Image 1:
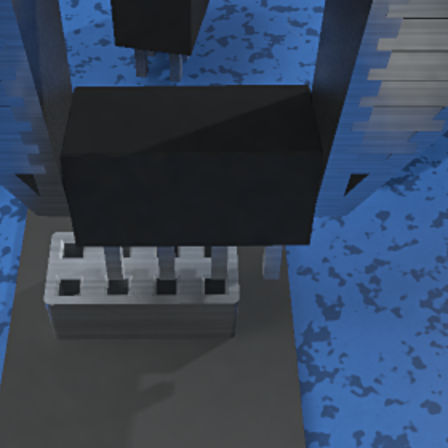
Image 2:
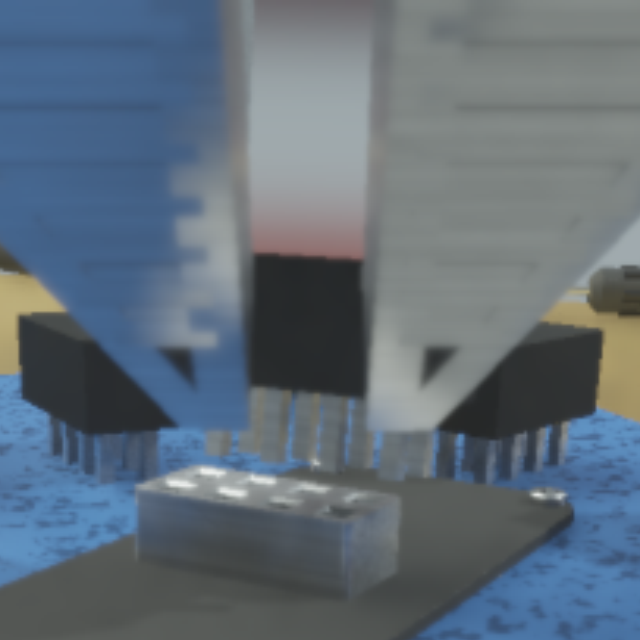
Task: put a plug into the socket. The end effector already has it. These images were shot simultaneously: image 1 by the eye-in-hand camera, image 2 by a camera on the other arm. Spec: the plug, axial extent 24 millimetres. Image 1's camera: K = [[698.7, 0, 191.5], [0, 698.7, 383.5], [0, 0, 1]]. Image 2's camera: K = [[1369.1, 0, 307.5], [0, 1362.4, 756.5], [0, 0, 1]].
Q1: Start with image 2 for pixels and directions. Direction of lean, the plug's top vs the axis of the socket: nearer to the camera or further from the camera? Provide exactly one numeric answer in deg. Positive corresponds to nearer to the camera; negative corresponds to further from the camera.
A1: -7.4

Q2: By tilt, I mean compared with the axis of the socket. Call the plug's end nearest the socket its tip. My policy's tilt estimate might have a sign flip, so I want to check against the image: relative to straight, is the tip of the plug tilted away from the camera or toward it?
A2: The tip is tilted toward the camera.

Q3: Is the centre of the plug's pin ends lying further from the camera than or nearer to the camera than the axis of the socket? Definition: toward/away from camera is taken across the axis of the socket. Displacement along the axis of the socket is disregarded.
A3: Nearer

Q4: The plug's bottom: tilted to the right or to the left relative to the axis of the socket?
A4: Left

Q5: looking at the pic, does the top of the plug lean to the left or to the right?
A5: right

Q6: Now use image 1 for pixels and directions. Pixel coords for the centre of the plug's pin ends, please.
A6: (193, 257)

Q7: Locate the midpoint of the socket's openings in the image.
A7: (142, 266)

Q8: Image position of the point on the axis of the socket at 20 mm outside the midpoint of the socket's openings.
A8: (134, 174)

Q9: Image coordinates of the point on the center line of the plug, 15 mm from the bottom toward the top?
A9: (192, 176)

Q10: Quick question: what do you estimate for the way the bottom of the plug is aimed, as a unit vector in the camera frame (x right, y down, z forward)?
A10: [0.01, 0.63, 0.78]

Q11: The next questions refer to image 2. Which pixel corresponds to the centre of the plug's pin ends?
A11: (316, 465)

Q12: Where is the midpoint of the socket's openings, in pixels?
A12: (267, 491)

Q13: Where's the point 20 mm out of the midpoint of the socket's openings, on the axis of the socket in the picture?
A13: (269, 333)

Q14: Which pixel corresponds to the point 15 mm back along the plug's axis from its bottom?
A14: (327, 340)

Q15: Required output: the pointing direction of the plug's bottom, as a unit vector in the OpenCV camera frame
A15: [-0.08, 0.95, 0.30]

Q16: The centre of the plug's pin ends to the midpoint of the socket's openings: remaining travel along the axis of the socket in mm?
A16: 5 mm

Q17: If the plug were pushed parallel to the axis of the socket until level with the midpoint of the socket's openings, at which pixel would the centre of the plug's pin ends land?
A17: (315, 505)

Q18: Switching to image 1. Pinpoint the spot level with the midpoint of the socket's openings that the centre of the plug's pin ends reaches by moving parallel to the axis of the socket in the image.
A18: (193, 277)
